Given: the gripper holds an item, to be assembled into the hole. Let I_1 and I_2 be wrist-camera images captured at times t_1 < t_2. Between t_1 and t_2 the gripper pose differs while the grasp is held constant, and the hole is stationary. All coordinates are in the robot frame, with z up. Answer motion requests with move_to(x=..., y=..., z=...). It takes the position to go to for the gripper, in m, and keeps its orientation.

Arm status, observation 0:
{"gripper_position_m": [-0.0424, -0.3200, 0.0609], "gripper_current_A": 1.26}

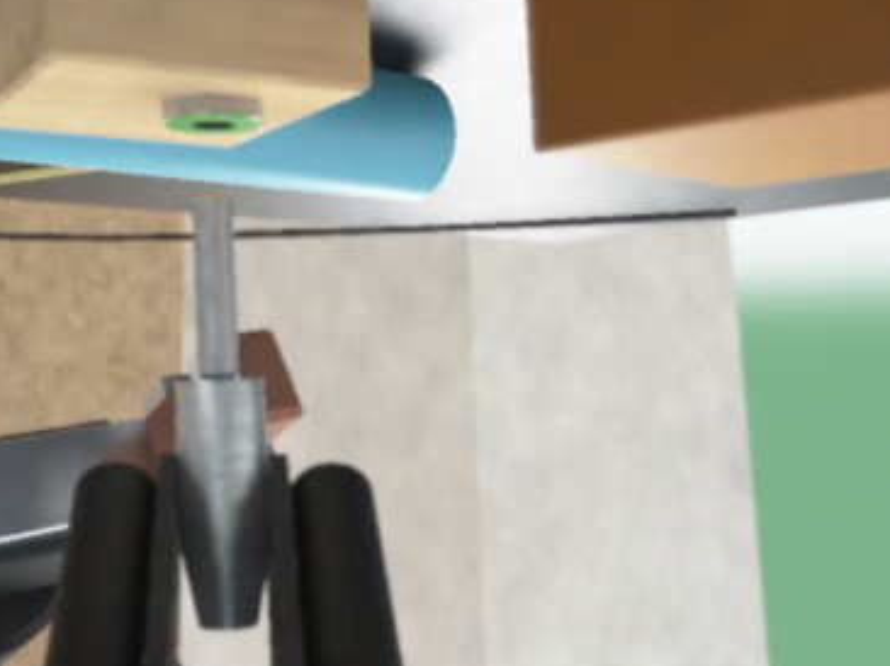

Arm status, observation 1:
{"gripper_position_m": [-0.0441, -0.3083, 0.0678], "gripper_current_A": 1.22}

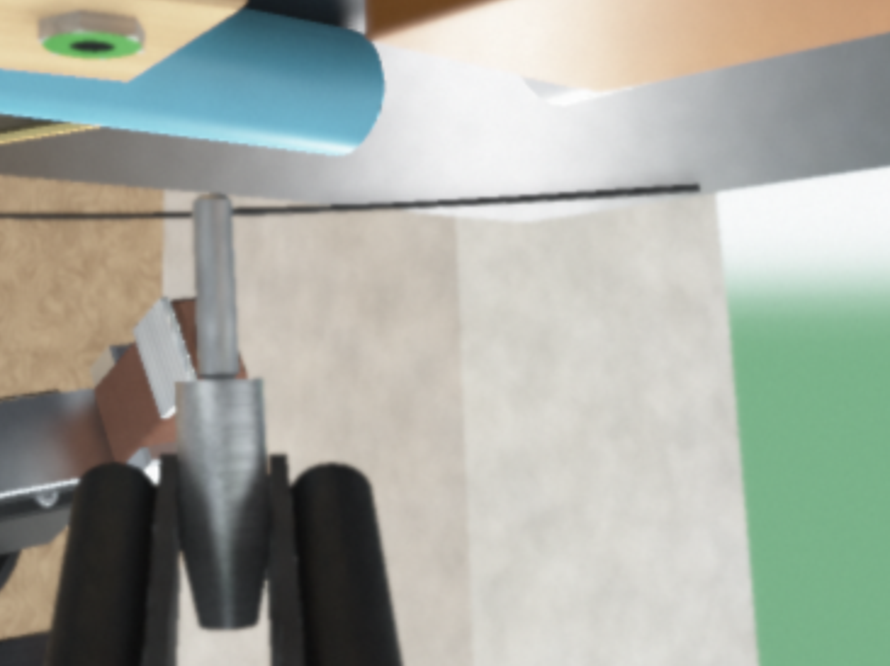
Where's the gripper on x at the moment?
-0.0441
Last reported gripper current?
1.22 A
